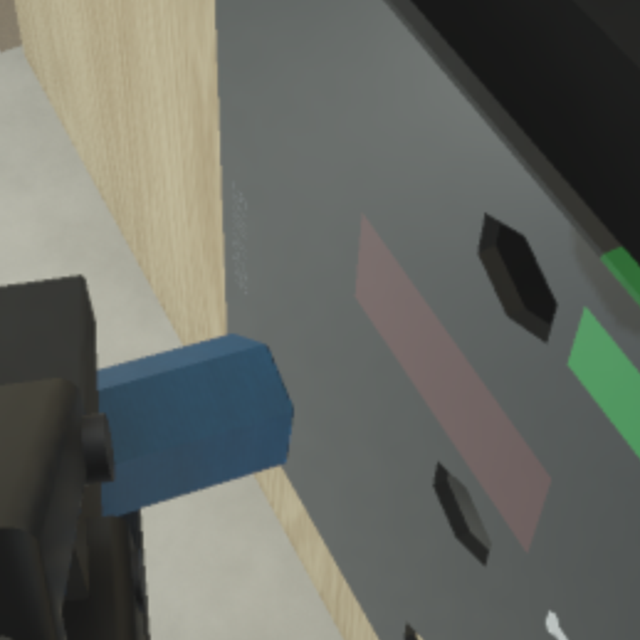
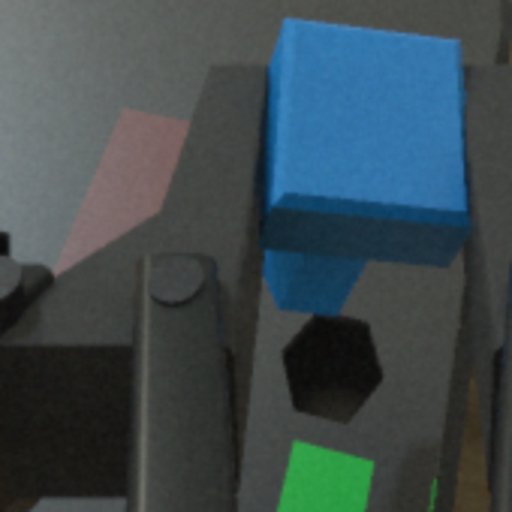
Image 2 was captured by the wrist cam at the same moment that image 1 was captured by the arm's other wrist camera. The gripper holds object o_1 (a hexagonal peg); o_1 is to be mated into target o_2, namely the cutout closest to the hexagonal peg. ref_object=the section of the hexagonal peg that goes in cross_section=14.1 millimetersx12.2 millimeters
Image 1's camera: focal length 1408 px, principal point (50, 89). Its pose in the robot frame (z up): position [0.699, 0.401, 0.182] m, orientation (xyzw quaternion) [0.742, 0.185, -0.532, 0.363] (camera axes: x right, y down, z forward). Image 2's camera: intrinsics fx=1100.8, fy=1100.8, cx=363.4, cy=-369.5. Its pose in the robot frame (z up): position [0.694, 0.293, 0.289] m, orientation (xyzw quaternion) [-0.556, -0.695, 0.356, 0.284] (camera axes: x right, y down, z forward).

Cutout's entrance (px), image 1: (515, 277)
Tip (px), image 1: (262, 395)
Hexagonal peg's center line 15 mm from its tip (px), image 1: (128, 434)
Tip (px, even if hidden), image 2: (309, 259)
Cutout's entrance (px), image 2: (332, 364)
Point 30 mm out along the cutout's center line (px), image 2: (328, 260)
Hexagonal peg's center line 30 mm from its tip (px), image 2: (363, 140)
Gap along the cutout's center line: 29.2 mm
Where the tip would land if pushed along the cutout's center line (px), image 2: (315, 360)
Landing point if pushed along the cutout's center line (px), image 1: (512, 290)
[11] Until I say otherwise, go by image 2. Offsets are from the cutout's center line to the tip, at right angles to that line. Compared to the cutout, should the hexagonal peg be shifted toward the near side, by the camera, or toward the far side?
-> Toward the near side, 0.7 mm.
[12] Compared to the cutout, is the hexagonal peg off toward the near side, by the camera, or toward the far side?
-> Toward the far side, 0.7 mm.
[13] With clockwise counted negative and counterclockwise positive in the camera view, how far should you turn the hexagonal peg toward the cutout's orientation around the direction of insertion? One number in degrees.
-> -13°
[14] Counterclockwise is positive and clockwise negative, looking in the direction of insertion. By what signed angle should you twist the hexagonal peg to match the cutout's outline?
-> -13°
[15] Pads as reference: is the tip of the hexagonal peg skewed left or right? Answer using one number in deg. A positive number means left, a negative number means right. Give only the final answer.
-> 13
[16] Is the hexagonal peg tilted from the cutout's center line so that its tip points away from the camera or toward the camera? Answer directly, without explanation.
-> Away
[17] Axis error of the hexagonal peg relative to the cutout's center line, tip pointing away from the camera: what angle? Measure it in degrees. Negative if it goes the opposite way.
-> 4
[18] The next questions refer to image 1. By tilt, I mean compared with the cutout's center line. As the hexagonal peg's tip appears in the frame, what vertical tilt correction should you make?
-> Tip tilted up
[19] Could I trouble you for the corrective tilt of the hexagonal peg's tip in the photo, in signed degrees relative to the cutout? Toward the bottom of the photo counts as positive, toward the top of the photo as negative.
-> -6°
